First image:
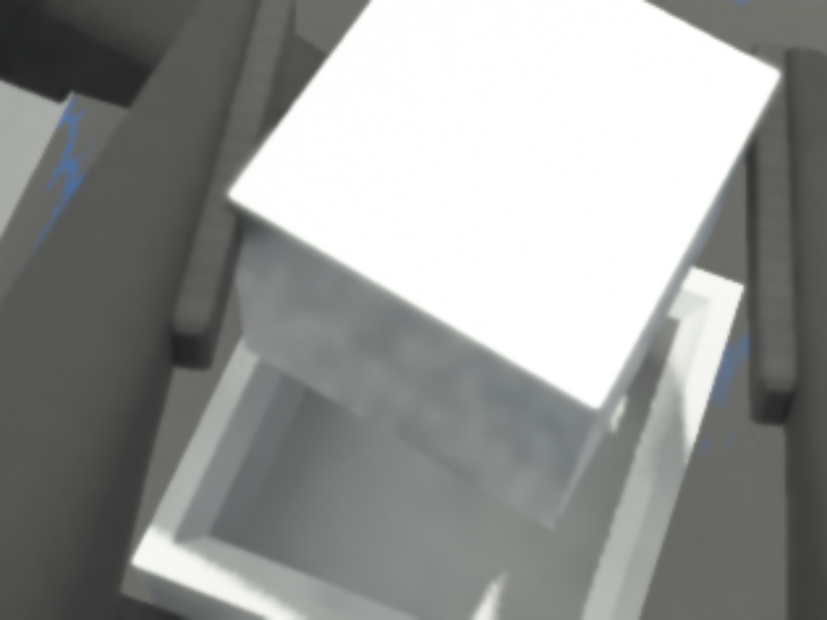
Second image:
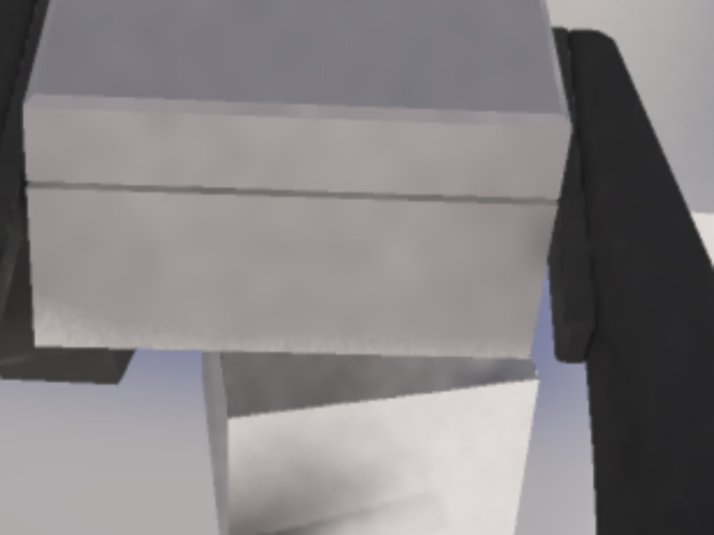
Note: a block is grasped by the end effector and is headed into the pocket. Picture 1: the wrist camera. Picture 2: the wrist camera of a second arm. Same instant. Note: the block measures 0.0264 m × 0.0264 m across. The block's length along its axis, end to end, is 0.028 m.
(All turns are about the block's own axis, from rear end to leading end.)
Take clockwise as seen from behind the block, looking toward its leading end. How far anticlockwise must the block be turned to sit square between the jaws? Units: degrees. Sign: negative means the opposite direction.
+24
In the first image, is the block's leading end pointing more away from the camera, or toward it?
away
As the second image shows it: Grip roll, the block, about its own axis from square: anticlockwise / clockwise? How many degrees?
24° anticlockwise
